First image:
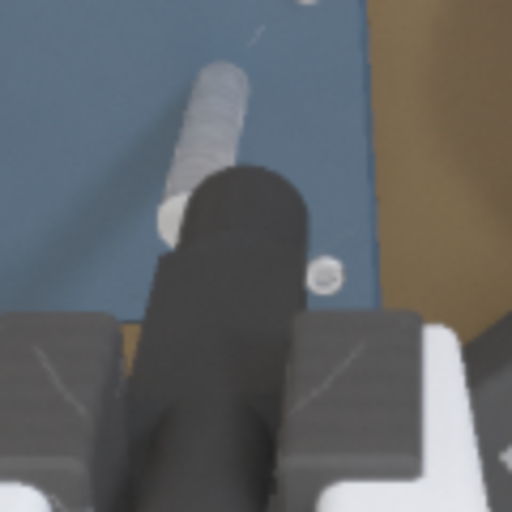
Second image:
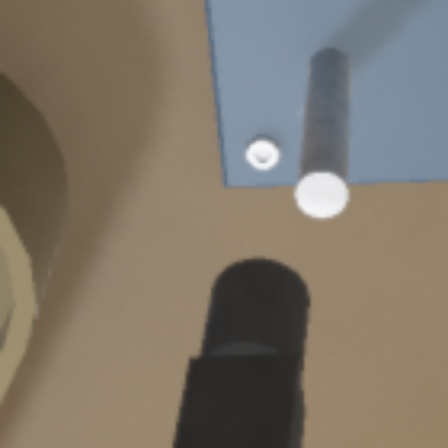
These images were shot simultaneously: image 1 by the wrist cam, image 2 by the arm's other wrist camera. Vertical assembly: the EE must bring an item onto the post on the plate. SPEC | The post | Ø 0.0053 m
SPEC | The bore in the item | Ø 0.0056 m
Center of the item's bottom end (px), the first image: [246, 223]
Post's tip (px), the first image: [188, 223]
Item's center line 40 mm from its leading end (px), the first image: [207, 470]
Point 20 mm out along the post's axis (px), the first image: [161, 336]
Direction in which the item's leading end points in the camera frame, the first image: [-0.01, -0.32, 0.95]
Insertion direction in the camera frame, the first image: [0.01, -0.38, 0.93]
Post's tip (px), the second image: [321, 194]
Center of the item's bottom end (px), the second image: [260, 296]
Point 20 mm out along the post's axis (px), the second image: [314, 299]
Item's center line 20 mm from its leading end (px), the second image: [242, 428]
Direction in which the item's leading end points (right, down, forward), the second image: [0.03, -0.60, 0.80]
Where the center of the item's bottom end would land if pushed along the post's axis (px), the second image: [267, 238]
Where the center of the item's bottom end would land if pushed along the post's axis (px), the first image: [257, 165]
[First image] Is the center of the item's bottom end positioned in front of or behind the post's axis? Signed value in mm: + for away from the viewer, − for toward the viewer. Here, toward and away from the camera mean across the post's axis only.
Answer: -6.5
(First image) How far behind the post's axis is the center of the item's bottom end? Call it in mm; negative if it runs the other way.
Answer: -6.5
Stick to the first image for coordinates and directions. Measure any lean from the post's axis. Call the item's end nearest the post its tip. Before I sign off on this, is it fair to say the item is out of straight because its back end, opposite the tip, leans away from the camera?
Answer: No
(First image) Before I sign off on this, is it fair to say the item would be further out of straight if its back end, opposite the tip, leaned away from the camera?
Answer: No
